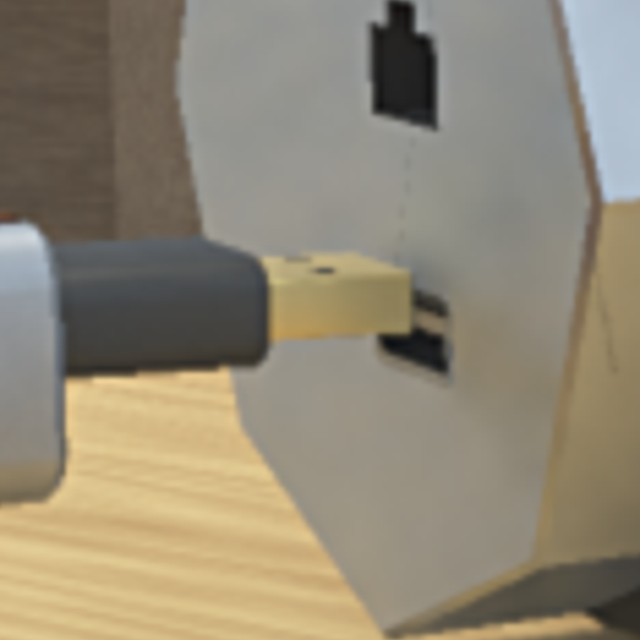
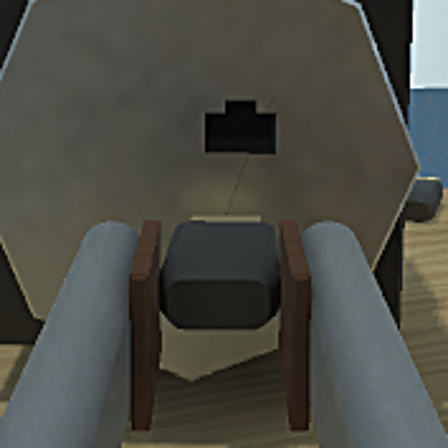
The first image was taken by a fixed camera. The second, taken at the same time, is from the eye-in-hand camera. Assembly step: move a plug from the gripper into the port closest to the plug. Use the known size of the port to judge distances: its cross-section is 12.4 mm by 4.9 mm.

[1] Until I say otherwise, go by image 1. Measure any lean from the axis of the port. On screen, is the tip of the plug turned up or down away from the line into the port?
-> down

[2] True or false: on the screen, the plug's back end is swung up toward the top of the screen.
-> True

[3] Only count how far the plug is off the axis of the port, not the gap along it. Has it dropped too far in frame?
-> No

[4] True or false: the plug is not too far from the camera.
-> False
